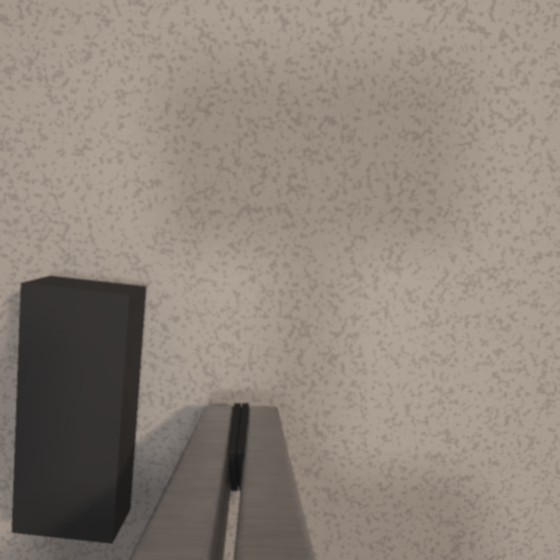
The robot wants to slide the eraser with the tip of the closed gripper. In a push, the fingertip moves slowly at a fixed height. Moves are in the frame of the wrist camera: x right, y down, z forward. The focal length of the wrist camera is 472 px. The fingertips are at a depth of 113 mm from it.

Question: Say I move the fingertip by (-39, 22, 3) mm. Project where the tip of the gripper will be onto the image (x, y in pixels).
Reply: (87, 507)

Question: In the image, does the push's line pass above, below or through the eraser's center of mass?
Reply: Below it

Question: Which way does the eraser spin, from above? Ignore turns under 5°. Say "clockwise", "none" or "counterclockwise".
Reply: clockwise
